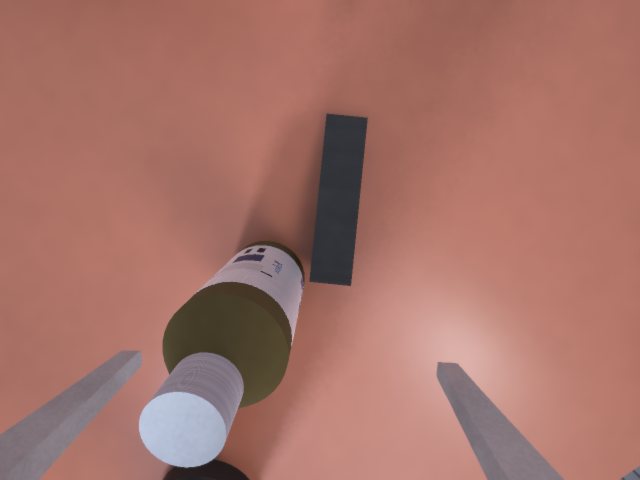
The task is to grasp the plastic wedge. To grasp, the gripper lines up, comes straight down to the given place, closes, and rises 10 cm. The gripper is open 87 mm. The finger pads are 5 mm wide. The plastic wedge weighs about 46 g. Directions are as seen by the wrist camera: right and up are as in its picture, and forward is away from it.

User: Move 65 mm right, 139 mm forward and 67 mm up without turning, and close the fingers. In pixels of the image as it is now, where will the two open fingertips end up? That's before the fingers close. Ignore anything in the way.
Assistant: (336, 193) and (460, 197)

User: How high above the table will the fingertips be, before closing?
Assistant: 2 mm

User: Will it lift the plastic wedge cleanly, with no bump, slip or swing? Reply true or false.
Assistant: false
